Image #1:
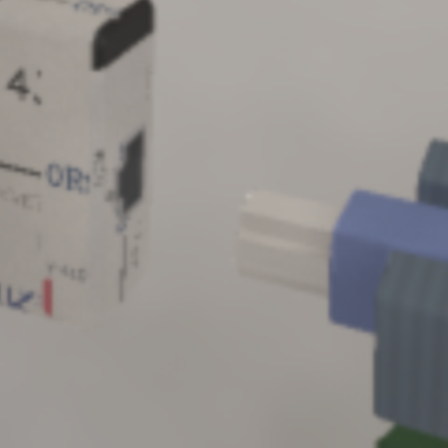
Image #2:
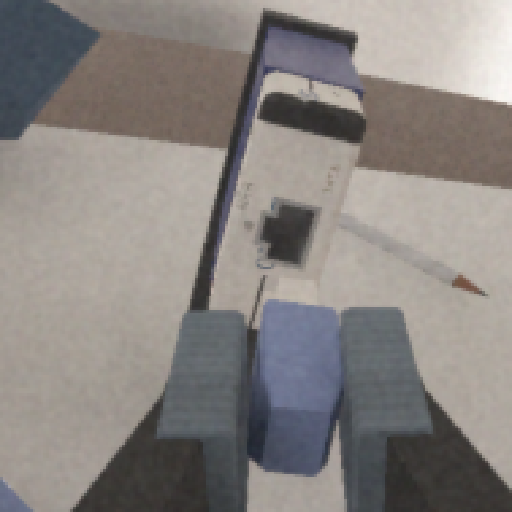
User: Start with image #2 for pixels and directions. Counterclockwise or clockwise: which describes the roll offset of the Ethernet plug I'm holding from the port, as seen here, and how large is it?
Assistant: Counterclockwise, 5°.

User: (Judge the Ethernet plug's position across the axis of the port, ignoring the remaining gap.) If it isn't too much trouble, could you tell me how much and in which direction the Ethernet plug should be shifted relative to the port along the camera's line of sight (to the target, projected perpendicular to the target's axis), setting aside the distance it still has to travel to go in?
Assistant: 7 mm toward the camera

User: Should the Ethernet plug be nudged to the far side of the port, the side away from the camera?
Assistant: No

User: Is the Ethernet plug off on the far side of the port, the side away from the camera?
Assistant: Yes
